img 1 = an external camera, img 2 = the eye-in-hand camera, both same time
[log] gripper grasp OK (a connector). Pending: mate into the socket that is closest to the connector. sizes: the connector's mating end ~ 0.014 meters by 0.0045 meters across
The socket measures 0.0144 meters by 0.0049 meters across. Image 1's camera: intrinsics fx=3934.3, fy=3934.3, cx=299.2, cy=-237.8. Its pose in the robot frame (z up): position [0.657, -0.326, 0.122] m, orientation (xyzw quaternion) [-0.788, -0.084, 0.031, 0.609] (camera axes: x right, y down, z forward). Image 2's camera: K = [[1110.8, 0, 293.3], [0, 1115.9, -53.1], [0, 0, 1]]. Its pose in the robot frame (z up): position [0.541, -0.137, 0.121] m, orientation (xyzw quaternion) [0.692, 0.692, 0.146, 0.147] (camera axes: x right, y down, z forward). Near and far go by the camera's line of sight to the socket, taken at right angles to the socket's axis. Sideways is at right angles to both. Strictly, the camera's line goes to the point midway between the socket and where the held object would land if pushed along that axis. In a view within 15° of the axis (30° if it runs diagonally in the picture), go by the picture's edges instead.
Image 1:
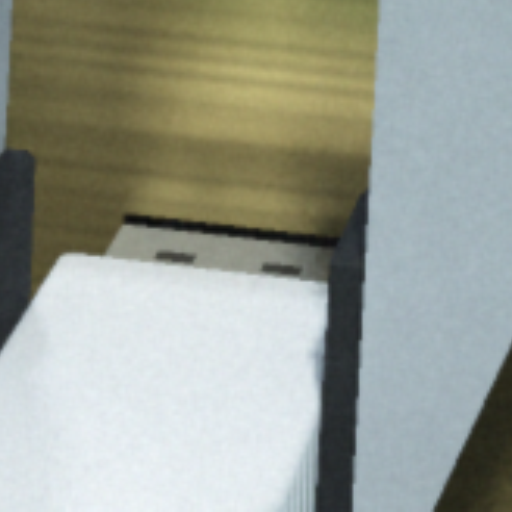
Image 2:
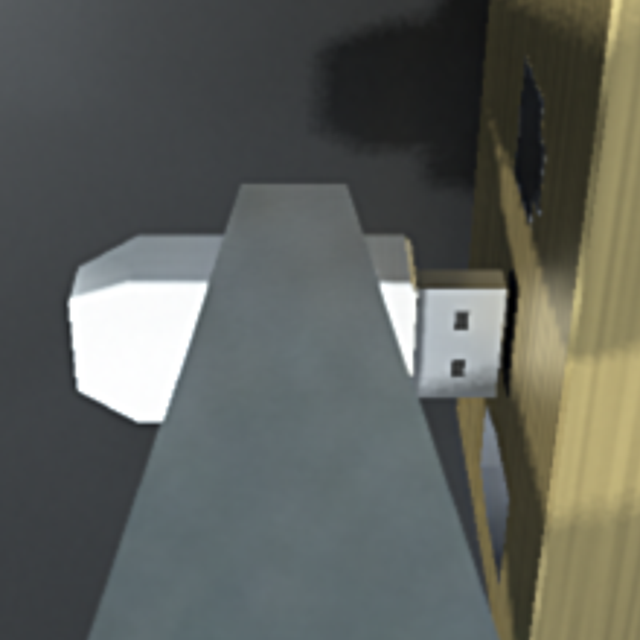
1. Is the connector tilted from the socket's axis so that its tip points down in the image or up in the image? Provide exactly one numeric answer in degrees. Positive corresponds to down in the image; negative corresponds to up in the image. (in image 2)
-0.1
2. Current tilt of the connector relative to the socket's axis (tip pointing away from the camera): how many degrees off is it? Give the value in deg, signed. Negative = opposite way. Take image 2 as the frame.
0.0
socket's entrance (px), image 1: (243, 266)
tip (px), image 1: (240, 272)
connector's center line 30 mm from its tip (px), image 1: (130, 490)
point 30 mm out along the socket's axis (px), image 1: (134, 482)
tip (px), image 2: (499, 328)
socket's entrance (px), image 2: (509, 328)
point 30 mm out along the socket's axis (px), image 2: (211, 327)
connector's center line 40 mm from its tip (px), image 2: (102, 328)
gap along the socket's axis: 1.0 mm
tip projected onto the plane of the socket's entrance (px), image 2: (509, 328)
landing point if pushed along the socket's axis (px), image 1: (243, 266)
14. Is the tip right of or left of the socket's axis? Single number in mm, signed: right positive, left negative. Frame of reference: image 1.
0.0
